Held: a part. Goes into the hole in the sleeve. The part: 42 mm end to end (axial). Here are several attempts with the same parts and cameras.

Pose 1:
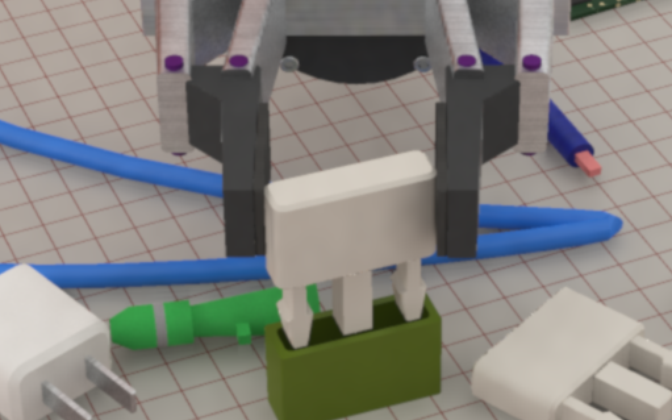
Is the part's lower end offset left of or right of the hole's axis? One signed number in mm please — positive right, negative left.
0

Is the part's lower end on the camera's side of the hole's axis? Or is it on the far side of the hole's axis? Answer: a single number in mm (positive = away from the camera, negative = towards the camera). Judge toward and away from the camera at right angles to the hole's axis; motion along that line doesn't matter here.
0

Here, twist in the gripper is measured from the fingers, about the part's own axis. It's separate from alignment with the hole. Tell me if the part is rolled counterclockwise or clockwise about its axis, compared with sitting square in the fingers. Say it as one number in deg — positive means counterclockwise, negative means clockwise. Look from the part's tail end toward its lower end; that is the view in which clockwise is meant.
+20

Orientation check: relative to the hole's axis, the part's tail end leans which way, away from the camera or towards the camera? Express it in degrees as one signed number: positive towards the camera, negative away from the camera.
0
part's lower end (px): (352,322)
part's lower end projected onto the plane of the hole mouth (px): (352,323)
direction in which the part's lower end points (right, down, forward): [0.01, 0.79, 0.61]

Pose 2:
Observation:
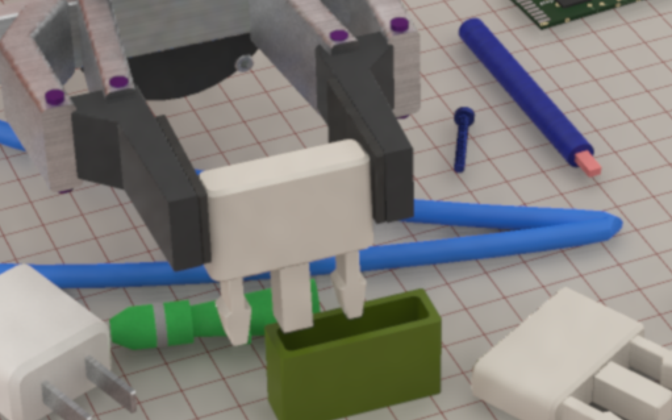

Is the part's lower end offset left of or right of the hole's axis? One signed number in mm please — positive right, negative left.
-14

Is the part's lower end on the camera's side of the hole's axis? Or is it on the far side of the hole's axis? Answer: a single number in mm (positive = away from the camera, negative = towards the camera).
-3

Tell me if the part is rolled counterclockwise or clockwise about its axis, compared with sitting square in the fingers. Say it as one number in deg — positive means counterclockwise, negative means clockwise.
0

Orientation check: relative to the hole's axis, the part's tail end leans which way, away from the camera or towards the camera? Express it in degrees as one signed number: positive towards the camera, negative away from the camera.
-5
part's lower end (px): (293,321)
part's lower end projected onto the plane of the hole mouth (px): (293,334)
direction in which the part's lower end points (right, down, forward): [0.05, 0.85, 0.53]

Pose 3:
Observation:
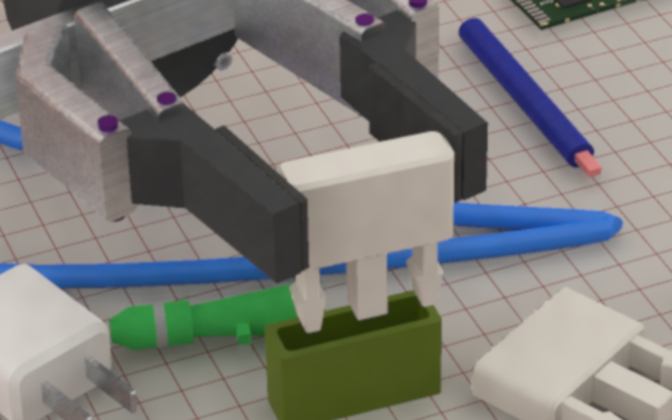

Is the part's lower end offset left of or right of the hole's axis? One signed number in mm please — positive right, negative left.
+3

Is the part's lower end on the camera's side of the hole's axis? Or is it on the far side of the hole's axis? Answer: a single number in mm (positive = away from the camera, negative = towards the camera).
-8

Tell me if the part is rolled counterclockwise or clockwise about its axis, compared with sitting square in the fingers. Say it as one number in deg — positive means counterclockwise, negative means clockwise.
-17

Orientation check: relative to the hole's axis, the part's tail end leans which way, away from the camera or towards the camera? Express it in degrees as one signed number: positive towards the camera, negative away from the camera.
0
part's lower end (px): (366,307)
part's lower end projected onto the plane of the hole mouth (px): (367,345)
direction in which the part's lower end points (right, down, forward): [0.02, 0.80, 0.60]

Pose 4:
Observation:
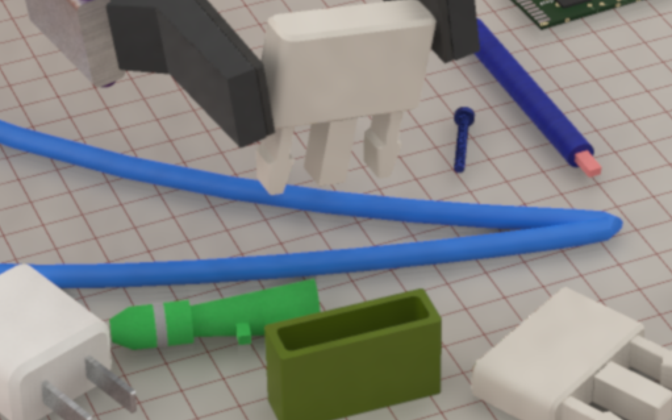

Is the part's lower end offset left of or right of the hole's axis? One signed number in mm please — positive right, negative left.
-6

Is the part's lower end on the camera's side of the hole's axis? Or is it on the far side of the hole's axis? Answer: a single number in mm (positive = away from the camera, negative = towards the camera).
+12

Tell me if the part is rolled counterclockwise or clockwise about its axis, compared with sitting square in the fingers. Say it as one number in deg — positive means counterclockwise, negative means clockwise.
0

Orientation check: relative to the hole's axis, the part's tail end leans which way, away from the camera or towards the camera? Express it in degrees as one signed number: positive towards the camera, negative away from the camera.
-4
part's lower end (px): (324,176)
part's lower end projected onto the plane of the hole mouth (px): (326,289)
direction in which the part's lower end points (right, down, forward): [-0.15, 0.83, 0.54]

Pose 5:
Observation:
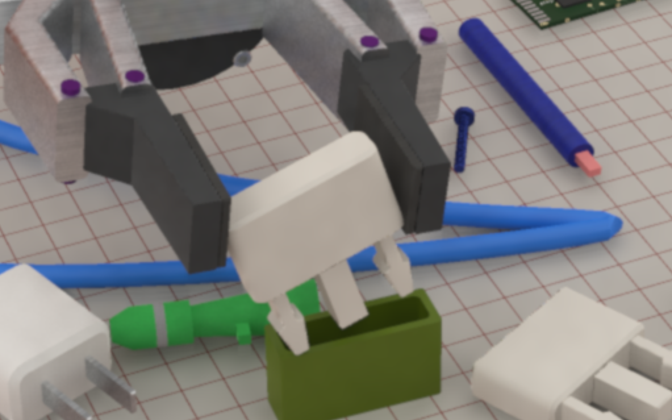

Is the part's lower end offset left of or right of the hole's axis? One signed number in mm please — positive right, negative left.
-1

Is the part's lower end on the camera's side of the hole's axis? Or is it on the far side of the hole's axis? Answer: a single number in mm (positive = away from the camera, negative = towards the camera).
-2

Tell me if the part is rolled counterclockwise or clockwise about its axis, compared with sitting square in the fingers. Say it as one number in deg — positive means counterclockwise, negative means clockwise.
+1

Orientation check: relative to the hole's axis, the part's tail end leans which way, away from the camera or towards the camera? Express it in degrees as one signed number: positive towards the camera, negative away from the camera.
+2
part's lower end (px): (348,314)
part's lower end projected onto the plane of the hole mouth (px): (349,329)
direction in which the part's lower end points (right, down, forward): [0.30, 0.74, 0.60]

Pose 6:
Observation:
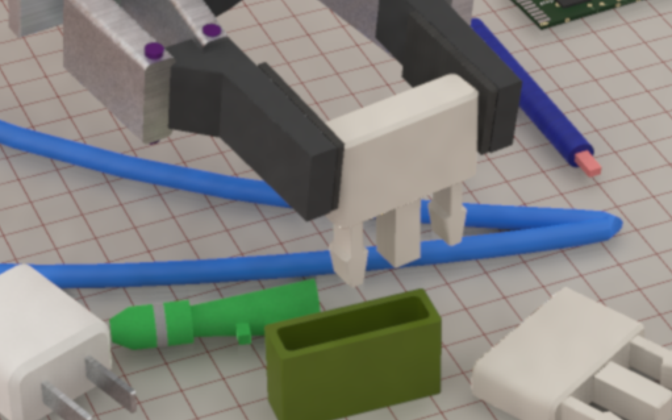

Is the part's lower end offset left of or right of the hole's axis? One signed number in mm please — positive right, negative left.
+10

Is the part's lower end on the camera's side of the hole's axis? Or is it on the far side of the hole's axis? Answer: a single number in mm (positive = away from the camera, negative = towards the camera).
+13

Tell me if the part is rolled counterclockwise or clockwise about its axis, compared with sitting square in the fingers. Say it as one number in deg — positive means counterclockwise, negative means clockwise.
0

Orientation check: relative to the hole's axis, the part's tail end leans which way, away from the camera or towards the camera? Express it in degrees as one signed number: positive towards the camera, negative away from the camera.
0
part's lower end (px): (398,255)
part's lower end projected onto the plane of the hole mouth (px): (398,286)
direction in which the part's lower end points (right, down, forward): [0.01, 0.80, 0.60]

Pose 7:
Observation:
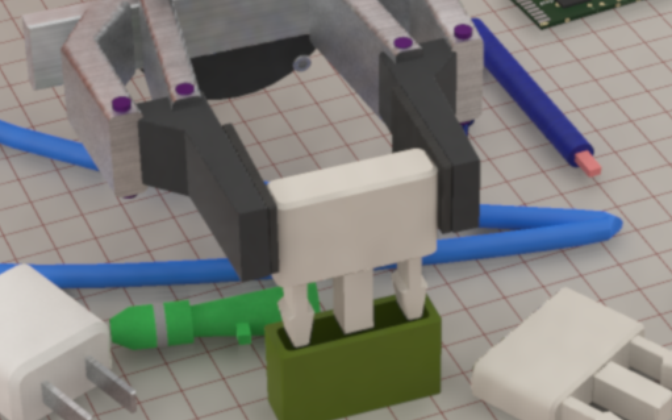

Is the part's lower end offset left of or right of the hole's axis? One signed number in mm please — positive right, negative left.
0

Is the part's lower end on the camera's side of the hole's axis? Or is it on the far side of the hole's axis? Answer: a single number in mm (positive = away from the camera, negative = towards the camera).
0

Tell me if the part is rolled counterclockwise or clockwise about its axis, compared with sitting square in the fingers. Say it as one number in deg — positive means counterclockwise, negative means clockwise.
0

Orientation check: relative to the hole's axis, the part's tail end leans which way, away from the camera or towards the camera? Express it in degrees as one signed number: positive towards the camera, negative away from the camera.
0
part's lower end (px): (353,321)
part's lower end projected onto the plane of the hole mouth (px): (353,323)
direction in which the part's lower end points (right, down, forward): [0.02, 0.80, 0.60]

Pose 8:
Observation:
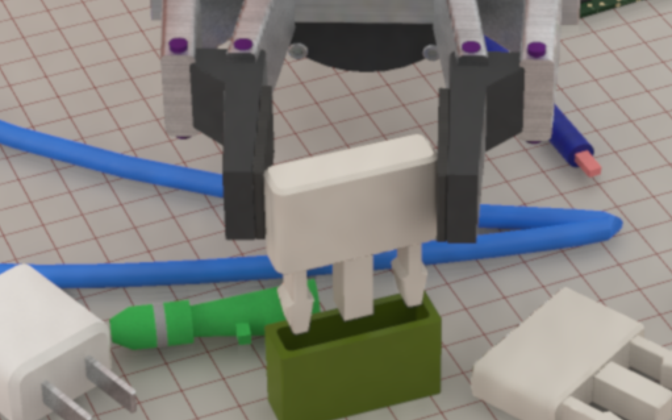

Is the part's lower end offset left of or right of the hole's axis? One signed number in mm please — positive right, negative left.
0

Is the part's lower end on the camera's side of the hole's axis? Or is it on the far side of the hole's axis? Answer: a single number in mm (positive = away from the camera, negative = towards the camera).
0

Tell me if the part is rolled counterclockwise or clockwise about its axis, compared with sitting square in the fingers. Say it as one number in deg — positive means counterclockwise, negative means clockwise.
+22

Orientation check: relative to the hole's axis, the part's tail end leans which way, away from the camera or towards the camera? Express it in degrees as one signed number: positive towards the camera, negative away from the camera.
0
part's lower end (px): (353,308)
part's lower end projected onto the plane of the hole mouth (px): (353,323)
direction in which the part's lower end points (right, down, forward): [0.02, 0.80, 0.60]
